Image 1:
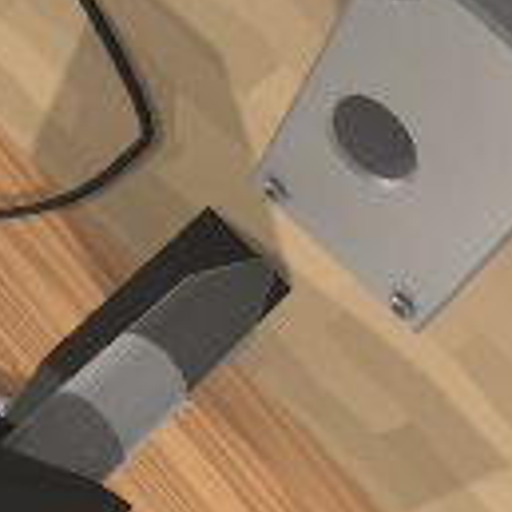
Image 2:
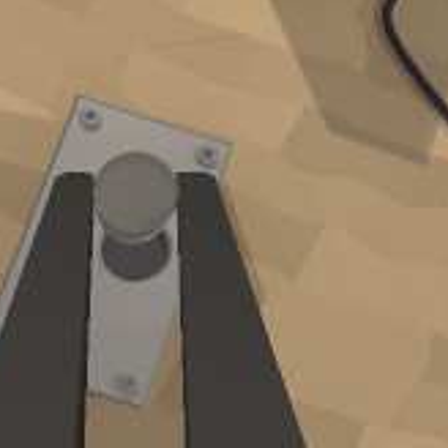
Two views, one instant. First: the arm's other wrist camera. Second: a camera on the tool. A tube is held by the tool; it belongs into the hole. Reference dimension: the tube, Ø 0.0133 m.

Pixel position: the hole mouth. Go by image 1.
(370, 141)
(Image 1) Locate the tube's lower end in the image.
(265, 266)
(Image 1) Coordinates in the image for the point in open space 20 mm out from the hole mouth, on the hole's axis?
(296, 211)
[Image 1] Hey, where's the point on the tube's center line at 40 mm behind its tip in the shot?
(87, 430)
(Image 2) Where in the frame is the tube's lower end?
(131, 218)
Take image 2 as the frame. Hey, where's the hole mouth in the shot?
(134, 248)
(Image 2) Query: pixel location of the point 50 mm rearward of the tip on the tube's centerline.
(135, 194)
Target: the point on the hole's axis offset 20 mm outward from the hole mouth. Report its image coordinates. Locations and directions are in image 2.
(136, 240)
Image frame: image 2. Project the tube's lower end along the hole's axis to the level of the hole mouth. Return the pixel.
(129, 233)
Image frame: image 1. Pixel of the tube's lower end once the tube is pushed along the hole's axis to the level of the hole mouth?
(374, 161)
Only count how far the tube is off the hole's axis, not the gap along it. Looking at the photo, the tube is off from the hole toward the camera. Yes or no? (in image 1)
No
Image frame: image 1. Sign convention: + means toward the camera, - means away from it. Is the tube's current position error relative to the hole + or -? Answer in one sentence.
The error is -.
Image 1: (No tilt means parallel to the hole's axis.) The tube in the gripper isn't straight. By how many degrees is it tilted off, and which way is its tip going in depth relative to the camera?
3°, tip away from the camera
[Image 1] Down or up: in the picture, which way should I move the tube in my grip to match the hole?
up
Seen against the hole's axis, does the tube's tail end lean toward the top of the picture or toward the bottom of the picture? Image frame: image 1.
up
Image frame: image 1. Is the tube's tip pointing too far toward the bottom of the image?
Yes
